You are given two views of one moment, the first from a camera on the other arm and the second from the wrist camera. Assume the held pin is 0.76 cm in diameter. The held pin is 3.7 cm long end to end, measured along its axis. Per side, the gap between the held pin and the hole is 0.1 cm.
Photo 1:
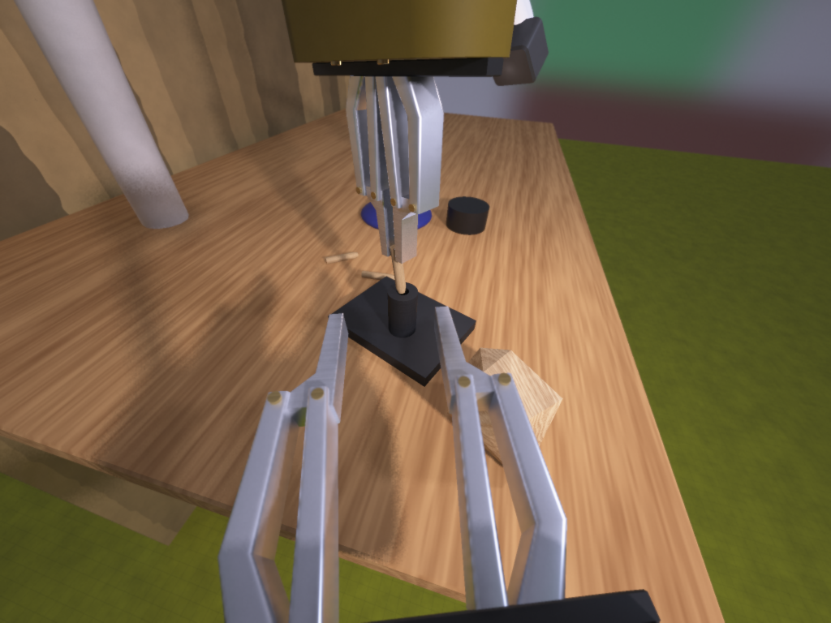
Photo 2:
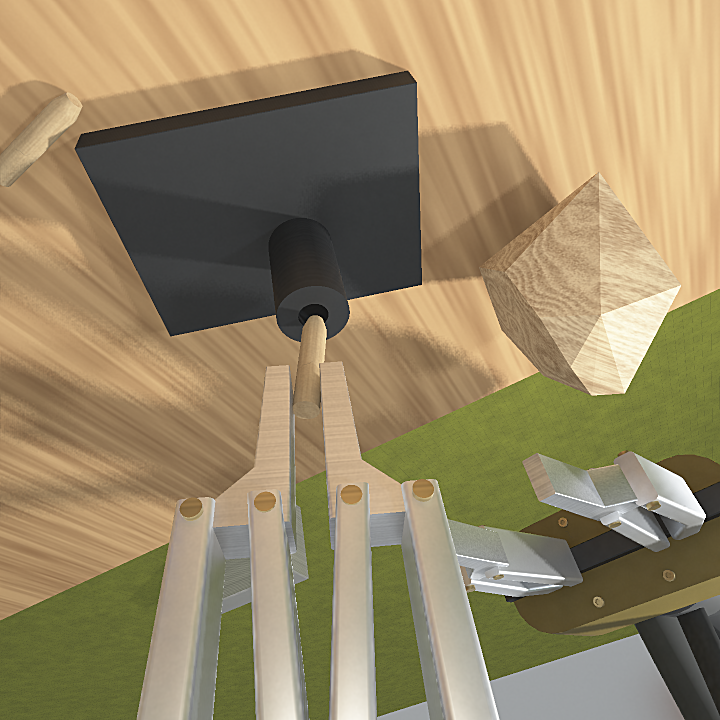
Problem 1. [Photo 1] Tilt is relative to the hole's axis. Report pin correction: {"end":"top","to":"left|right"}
{"end":"top","to":"right"}

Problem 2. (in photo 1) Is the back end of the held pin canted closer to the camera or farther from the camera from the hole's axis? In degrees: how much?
Farther, 8°

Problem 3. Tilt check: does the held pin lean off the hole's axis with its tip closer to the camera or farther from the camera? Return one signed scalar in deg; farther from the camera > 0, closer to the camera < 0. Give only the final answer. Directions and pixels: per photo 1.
-8

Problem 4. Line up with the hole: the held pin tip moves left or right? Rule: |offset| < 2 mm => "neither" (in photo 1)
neither

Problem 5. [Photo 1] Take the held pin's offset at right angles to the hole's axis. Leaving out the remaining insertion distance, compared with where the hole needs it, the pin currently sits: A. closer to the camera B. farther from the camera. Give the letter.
A

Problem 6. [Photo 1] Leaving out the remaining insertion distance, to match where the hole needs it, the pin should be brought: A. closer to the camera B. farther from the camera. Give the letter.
B
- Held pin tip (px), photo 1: (401, 291)
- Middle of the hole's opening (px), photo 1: (402, 291)
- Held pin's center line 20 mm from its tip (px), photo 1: (398, 268)
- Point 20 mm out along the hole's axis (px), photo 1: (403, 269)
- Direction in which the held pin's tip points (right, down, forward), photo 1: [0.09, 0.82, 0.56]
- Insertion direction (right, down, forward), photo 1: [-0.04, 0.74, 0.67]
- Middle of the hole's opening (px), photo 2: (313, 315)
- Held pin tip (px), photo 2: (315, 321)
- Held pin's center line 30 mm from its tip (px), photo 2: (307, 391)
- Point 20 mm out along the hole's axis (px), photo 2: (321, 360)
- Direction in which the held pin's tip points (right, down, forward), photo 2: [0.03, -0.71, 0.70]
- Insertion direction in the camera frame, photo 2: [-0.17, -0.71, 0.69]
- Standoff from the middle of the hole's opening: 0.6 mm
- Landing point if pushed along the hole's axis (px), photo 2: (315, 320)
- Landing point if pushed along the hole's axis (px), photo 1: (401, 292)

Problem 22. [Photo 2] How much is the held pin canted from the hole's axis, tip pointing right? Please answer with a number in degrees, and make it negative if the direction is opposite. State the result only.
+11
